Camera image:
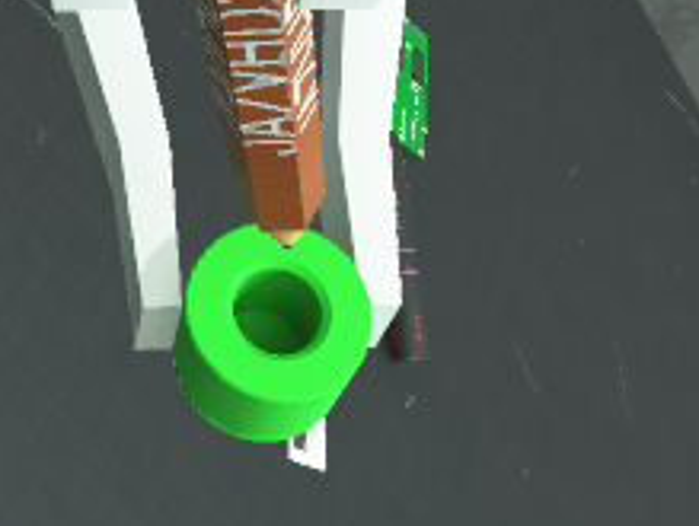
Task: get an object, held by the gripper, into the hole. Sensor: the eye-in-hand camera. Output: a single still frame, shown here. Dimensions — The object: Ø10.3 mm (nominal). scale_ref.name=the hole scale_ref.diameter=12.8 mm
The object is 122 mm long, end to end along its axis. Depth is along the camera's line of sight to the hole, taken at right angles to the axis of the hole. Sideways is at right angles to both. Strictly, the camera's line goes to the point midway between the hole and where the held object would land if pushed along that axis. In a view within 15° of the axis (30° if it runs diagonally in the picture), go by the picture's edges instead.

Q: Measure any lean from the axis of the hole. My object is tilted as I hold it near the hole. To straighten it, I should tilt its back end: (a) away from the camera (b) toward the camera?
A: a
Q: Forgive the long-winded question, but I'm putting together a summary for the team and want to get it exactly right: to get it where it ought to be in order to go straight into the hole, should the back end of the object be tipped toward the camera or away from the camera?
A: Away
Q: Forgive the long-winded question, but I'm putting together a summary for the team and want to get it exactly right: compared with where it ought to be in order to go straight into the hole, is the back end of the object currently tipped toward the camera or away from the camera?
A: Toward
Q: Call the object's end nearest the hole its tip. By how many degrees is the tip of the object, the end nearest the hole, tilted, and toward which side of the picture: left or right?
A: 9° to the right
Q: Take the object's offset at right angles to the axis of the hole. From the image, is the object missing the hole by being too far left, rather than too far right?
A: Yes
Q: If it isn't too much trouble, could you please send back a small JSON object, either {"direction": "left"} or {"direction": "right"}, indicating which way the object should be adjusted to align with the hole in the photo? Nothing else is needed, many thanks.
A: {"direction": "right"}
